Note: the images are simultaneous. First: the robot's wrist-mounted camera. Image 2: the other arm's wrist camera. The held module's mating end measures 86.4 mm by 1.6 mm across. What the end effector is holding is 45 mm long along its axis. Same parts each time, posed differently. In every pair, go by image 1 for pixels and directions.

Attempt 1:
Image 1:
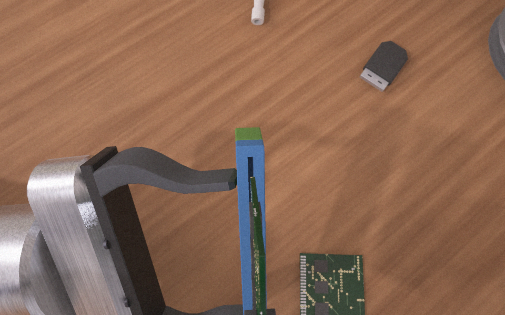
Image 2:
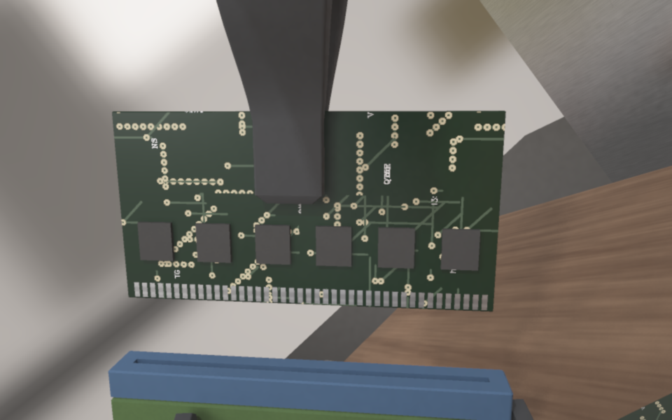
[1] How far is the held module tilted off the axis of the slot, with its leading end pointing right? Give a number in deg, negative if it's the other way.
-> 0
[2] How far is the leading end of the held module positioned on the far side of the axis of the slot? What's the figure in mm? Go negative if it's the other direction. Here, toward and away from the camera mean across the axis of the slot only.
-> 0.0
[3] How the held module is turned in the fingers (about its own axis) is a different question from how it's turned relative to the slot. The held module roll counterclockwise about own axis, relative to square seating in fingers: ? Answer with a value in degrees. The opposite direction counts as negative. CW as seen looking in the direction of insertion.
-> 0
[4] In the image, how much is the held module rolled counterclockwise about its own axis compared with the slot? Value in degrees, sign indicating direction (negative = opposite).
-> 0
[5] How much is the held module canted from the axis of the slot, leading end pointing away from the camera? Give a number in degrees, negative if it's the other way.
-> 0

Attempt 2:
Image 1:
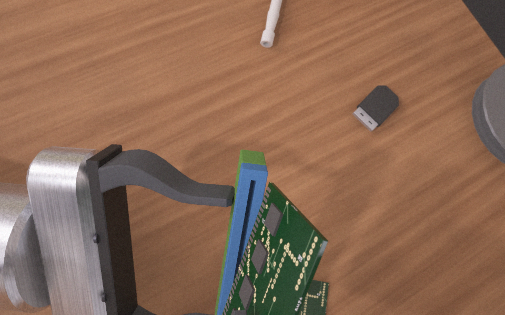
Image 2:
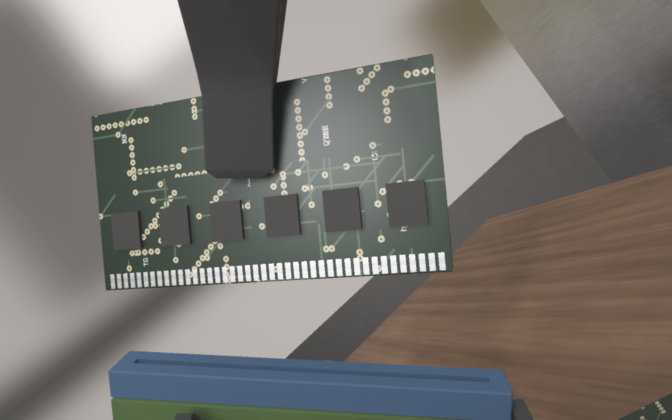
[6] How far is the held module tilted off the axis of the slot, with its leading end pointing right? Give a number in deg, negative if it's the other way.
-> -13
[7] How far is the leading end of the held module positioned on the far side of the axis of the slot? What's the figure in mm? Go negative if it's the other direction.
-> -9.7
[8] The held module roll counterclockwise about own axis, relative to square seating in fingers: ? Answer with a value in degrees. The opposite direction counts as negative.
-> -21
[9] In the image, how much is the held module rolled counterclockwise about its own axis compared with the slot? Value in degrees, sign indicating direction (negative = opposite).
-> -11
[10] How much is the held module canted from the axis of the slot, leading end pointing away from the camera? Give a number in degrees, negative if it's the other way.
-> 5

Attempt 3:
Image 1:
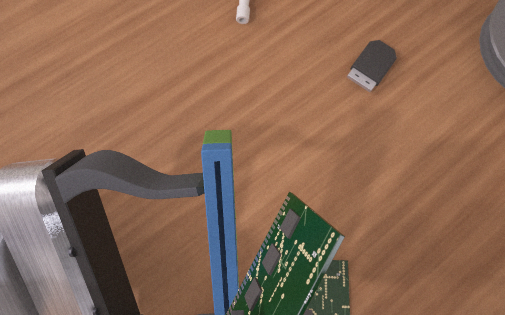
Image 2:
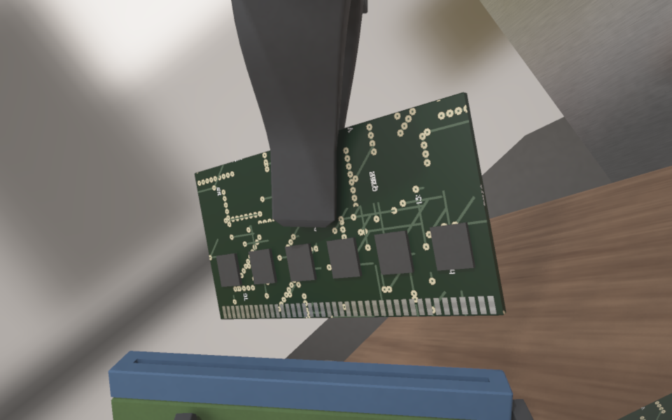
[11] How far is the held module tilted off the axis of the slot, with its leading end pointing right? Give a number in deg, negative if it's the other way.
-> -10
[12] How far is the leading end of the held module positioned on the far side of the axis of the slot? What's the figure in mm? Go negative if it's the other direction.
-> 6.3
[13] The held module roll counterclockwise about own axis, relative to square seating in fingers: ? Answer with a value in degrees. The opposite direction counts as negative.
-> -30
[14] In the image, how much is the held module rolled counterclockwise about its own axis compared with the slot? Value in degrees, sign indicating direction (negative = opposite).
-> -31
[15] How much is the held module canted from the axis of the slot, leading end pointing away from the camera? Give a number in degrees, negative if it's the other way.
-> 12
